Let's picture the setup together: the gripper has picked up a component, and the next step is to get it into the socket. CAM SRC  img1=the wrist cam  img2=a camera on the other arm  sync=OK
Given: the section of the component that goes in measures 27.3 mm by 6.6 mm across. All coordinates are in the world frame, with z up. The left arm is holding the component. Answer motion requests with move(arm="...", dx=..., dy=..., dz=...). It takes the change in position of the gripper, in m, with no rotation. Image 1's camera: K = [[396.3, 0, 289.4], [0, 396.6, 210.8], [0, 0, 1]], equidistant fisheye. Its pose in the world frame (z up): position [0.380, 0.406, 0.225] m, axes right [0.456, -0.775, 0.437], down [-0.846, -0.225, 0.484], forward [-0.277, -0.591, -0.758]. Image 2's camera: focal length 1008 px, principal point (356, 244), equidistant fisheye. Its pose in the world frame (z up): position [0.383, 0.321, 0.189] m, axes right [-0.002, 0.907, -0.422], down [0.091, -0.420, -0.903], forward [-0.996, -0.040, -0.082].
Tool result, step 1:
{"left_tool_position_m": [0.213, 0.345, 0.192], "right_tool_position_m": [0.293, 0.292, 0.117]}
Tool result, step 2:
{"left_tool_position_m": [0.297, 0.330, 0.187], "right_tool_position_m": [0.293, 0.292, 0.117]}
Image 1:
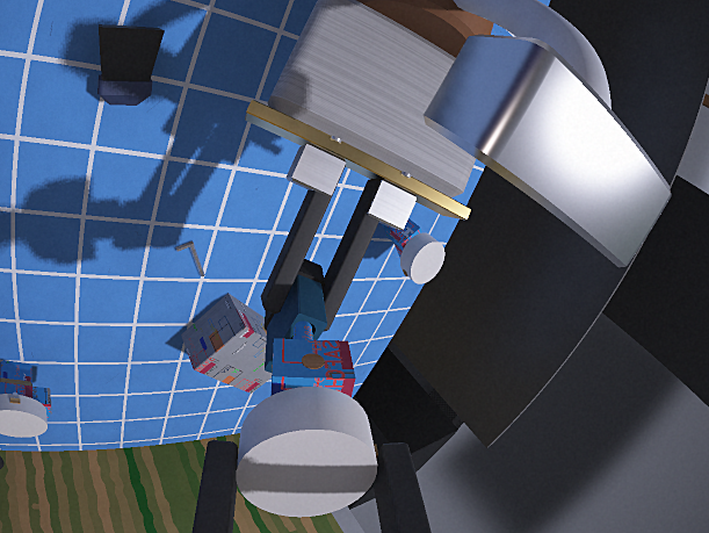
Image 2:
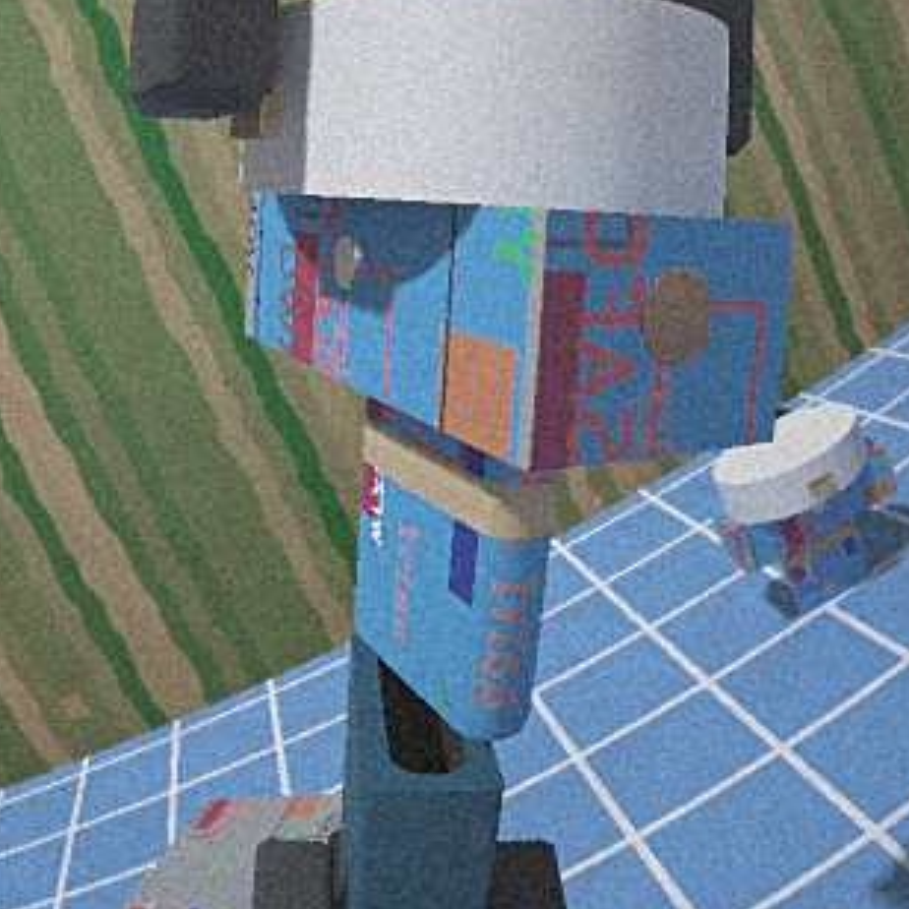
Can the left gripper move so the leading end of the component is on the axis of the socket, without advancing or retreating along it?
move(arm="left", dx=-0.006, dy=-0.001, dz=0.000)

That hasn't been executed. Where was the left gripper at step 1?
[0.213, 0.345, 0.192]

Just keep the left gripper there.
move(arm="left", dx=0.000, dy=0.000, dz=0.000)
